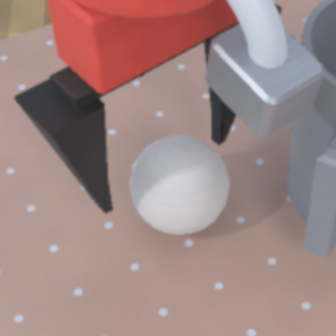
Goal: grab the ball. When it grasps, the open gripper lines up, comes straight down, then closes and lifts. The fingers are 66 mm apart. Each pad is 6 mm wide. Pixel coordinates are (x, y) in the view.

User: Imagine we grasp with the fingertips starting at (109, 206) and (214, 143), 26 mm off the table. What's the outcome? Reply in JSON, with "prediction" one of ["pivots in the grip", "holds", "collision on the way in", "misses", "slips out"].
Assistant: {"prediction": "holds"}
